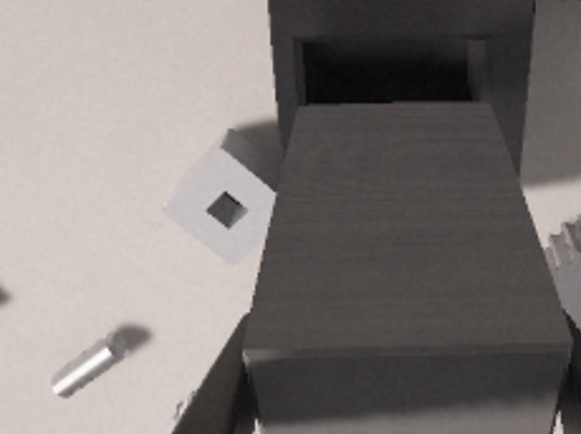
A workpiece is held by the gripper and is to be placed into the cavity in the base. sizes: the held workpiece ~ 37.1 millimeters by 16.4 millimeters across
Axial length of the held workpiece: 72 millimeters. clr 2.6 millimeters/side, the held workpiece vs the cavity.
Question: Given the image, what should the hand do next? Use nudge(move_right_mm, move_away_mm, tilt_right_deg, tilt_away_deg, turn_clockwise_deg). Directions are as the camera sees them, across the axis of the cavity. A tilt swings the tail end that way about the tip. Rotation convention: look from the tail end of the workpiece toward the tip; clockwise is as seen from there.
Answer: nudge(0.3, -0.7, 0, 0, 0)
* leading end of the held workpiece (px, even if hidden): x=394, y=139
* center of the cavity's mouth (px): x=393, y=84
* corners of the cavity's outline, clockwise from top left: x=301, y=44, x=485, y=42, x=480, y=125, x=307, y=128
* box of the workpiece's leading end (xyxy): [302, 104, 485, 174]
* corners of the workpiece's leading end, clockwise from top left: x=302, y=107, x=485, y=104, x=481, y=171, x=308, y=174
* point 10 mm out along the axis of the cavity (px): x=394, y=100
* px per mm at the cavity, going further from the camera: 3.9
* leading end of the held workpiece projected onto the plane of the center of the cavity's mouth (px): x=392, y=87
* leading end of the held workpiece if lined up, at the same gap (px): x=396, y=136
